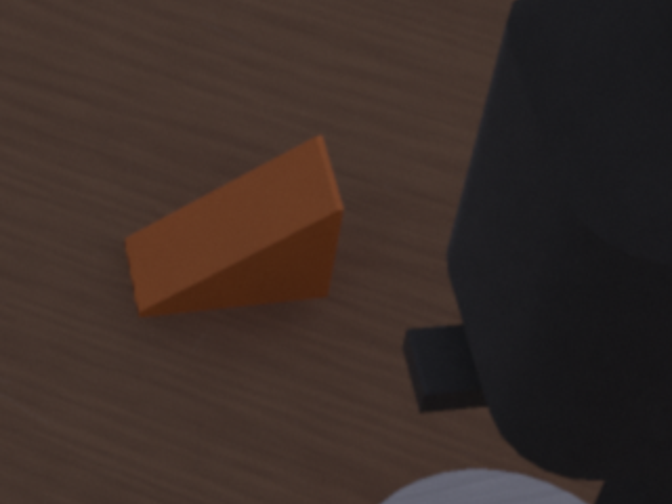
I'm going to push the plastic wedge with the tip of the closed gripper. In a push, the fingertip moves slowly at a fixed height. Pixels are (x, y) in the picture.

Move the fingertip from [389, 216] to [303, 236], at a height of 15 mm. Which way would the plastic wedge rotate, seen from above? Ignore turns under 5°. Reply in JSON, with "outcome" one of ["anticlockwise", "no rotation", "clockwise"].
{"outcome": "no rotation"}
